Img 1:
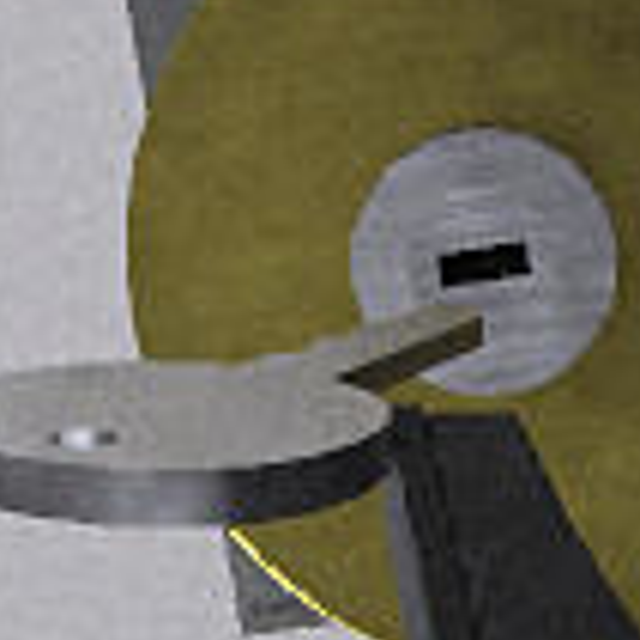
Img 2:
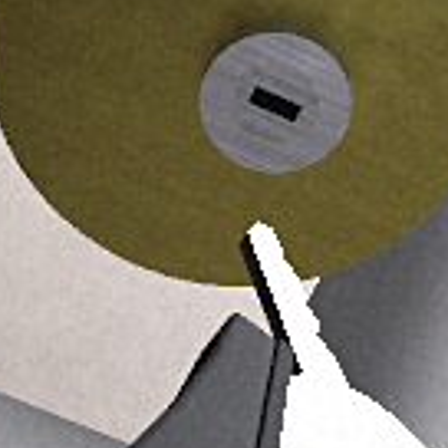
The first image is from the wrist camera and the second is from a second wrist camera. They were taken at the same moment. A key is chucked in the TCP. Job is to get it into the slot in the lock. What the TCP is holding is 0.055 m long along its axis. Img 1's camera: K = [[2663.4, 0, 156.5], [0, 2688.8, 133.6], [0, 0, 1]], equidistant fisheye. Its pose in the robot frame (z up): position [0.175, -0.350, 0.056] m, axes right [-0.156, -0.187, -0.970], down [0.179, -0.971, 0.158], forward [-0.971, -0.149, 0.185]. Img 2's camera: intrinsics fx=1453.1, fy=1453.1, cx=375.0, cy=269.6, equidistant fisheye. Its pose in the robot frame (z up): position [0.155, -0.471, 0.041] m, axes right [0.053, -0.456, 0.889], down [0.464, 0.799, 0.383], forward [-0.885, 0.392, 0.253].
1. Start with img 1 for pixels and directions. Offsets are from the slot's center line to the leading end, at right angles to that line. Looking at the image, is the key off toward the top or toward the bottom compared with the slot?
It's off toward the top of the image.
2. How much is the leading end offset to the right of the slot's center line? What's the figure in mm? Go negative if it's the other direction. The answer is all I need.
-0.6
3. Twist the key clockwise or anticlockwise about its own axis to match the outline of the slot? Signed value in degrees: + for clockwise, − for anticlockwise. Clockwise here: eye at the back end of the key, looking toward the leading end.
-10.6
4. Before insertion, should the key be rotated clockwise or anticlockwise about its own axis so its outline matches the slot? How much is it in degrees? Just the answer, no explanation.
anticlockwise, 10.6°
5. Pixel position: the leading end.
(455, 318)
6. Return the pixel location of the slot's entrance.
(483, 264)
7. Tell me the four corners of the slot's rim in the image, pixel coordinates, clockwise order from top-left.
(436, 254), (525, 240), (531, 274), (441, 288)
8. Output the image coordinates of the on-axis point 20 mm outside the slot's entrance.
(472, 312)
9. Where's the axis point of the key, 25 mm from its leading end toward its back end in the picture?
(292, 384)
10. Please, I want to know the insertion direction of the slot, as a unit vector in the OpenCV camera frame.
[0.16, -0.14, 0.98]
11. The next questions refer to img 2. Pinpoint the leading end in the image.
(258, 231)
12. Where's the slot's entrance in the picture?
(275, 104)
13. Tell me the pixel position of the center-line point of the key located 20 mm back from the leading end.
(302, 339)
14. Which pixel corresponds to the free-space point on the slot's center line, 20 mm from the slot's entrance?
(271, 161)
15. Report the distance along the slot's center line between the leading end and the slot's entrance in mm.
35.4 mm
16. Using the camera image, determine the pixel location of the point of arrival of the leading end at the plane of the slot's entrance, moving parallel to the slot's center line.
(267, 120)
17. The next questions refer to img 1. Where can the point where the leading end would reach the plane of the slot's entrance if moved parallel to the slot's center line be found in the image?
(477, 231)
